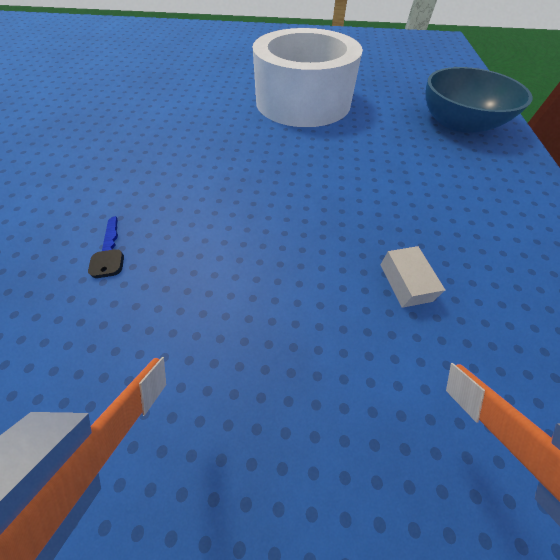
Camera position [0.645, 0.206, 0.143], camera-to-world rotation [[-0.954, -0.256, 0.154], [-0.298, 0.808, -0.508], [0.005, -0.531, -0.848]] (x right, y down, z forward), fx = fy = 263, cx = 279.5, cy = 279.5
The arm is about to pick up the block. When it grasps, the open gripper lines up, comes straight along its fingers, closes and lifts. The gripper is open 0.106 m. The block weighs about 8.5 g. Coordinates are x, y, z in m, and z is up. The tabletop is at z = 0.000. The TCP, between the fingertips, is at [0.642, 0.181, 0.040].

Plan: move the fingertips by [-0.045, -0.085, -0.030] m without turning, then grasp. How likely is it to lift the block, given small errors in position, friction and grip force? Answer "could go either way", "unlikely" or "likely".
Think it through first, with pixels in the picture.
Open fingertips: [321, 268] and [495, 271]
Their height above the table: 0.010 m
Way in: clear.
The fingers overlap it by 0.012 m from their tips.
Width at the pads: 0.023 m
Once gripped, the pads press on it head-on.
Weight: about 8.5 g
Center of mass: [410, 276]
The pads can hold that.
Answer: likely

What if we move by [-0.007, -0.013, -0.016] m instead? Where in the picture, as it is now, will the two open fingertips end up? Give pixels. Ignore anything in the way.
[206, 355] and [443, 360]

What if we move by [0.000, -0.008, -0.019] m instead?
[189, 363] and [424, 368]

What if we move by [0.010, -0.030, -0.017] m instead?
[191, 312] and [405, 316]
